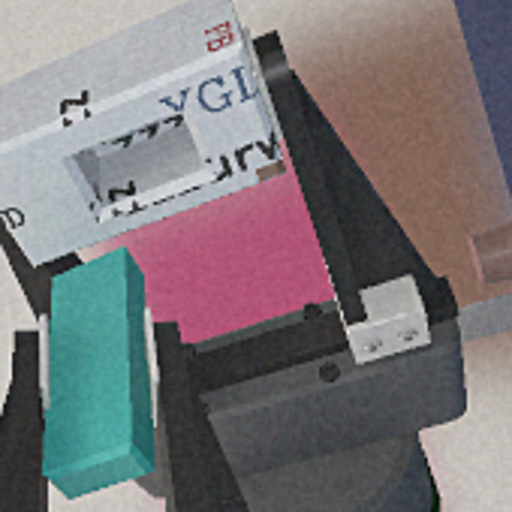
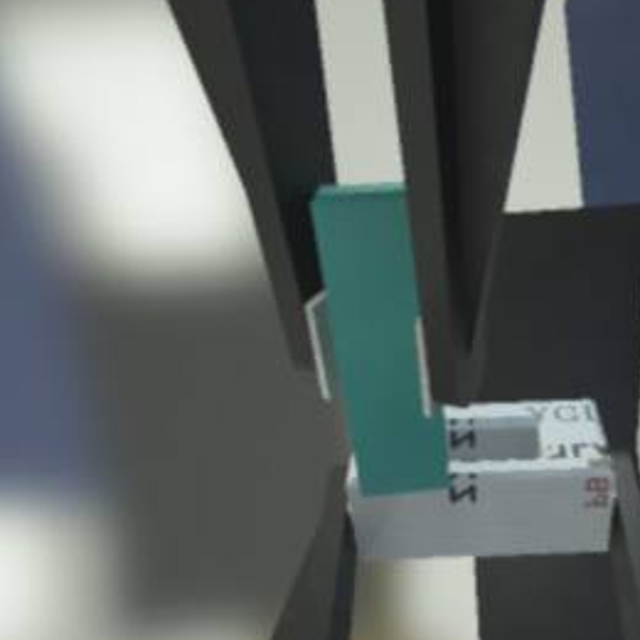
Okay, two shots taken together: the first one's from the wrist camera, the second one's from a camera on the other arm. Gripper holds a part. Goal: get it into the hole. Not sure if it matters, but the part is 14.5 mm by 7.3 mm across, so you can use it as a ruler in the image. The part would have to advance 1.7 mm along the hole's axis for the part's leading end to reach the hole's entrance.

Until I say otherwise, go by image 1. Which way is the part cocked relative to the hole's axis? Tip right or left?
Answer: Right
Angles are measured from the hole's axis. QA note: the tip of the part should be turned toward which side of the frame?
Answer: Left
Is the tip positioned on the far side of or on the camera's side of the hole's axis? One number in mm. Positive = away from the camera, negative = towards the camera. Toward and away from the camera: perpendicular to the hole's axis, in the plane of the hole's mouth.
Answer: 20.0
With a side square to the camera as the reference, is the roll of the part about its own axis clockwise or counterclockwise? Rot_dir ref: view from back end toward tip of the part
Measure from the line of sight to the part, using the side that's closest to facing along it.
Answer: Counterclockwise
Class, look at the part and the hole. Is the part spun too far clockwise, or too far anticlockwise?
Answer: anticlockwise
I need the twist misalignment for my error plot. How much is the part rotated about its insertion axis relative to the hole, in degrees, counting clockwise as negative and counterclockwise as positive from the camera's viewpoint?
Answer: 5°
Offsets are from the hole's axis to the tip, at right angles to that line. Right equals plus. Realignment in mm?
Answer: 8.5 mm
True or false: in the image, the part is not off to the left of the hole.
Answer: False
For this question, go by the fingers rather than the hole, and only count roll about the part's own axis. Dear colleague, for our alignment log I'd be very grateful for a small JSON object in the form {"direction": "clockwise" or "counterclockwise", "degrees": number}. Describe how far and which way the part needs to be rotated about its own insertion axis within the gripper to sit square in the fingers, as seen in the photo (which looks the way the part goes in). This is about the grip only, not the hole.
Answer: {"direction": "clockwise", "degrees": 27}
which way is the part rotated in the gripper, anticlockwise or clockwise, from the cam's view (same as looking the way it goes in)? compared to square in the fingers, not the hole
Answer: anticlockwise
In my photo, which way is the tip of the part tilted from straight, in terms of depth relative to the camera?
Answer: Away from the camera
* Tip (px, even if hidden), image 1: [98, 272]
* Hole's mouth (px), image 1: [140, 168]
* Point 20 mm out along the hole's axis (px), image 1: [149, 251]
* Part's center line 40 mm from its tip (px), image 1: [98, 447]
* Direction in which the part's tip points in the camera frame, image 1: [0.00, -0.73, 0.68]
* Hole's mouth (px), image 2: [491, 437]
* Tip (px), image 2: [405, 484]
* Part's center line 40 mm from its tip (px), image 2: [374, 232]
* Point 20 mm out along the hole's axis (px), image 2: [488, 336]
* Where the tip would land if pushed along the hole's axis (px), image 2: [406, 492]
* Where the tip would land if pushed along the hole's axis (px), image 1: [98, 266]
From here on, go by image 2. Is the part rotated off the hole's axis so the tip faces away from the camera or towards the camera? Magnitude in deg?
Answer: Towards, 4 degrees
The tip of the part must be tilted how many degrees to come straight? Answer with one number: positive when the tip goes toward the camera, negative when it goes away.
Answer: -4°
